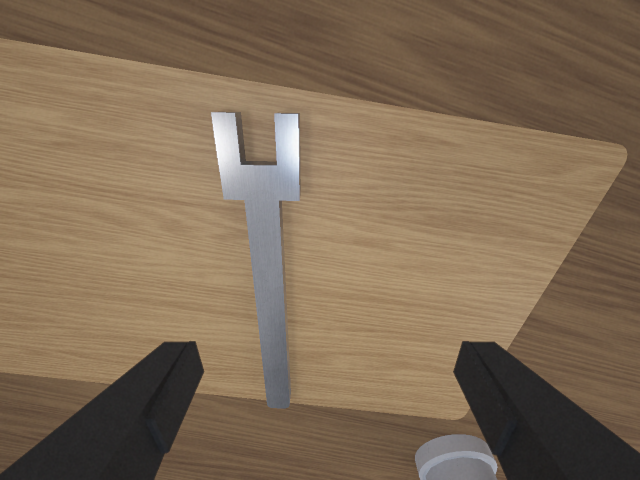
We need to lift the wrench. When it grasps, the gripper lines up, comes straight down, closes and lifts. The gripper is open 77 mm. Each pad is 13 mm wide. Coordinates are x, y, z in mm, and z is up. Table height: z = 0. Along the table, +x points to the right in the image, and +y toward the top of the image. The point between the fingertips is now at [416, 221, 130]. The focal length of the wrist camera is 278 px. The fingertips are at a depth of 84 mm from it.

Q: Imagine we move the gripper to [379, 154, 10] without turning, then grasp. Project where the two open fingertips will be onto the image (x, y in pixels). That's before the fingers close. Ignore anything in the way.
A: [229, 291] and [325, 291]

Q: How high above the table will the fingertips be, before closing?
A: 10 mm

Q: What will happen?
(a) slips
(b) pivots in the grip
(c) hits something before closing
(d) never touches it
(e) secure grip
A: e
